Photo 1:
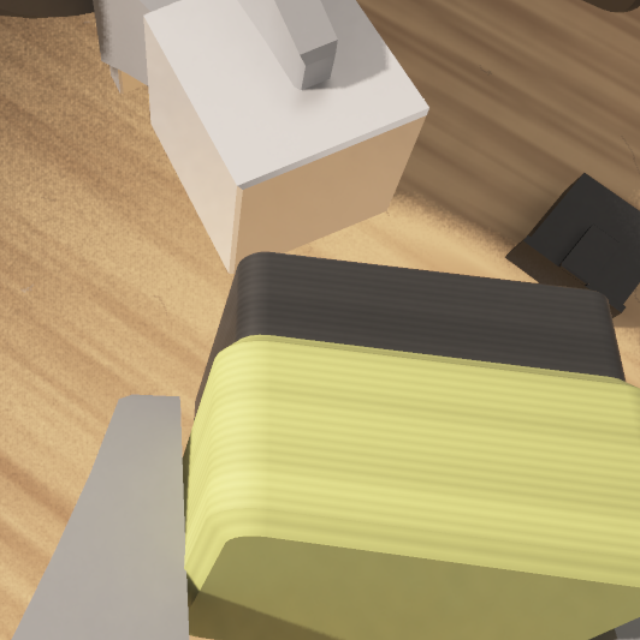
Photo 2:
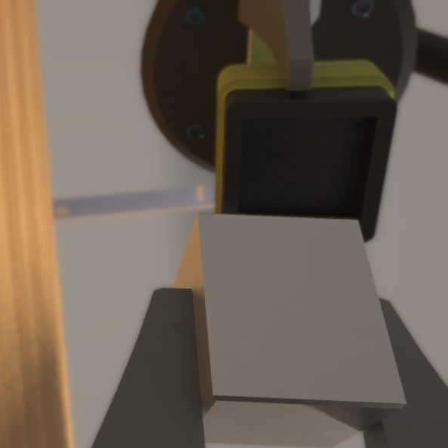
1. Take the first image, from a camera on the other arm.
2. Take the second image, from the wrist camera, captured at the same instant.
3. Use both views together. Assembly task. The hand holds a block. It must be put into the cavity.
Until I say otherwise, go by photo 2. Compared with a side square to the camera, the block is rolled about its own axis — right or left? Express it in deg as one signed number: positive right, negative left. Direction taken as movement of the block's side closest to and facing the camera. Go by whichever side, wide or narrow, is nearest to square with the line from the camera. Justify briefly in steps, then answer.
Across its leading end, its midline runs from (187, 251) to (324, 257)
Square to the camera, that would run from (186, 262) to (328, 245)
So it's rolled about 19° right
=> 19
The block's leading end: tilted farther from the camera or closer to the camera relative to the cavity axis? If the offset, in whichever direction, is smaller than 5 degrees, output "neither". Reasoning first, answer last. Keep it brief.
If it were straight, the block would be seen about 31° from end-on
It's seen about 61° from end-on
Its back end leans 61 - 31 = 30° farther from the camera, so its leading end points closer to the camera
=> closer
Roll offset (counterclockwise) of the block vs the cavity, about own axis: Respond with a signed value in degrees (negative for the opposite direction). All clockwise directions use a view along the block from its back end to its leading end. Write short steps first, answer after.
Across its leading end, its midline runs from (187, 251) to (324, 257)
Matched to the cavity, that would run from (186, 256) to (327, 251)
So it's rolled about 10° clockwise
=> -10
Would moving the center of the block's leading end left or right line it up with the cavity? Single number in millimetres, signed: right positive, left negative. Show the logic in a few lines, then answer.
Leading end at (255, 254), cavity at (302, 176)
Gap along the axis ≈ 26.7 mm
Pushed straight in, it lands at (248, 183)
Its miss has a component of 54.1 px left
Scale that way ≈ 5.45 px/mm
Offset = 54.1 / 5.45 = 9.9 mm
=> 9.9
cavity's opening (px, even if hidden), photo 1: (371, 357)
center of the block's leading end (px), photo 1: (321, 201)
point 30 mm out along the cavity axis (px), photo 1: (359, 124)
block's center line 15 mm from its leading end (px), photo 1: (265, 106)
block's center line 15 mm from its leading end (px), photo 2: (268, 345)
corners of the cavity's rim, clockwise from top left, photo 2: (242, 118), (377, 116), (359, 230), (237, 227)
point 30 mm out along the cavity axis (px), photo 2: (326, 258)
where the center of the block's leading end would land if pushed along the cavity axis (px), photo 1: (325, 402)
